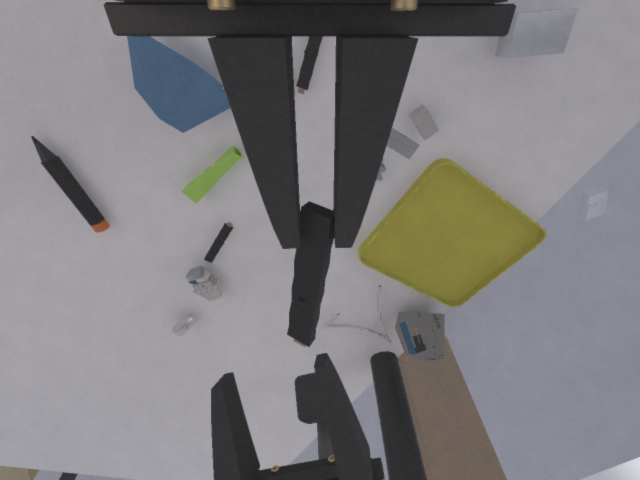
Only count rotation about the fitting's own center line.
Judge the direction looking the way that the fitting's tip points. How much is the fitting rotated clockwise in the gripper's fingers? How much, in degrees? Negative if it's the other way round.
30
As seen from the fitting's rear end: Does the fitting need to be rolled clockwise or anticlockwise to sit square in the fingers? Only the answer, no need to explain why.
anticlockwise
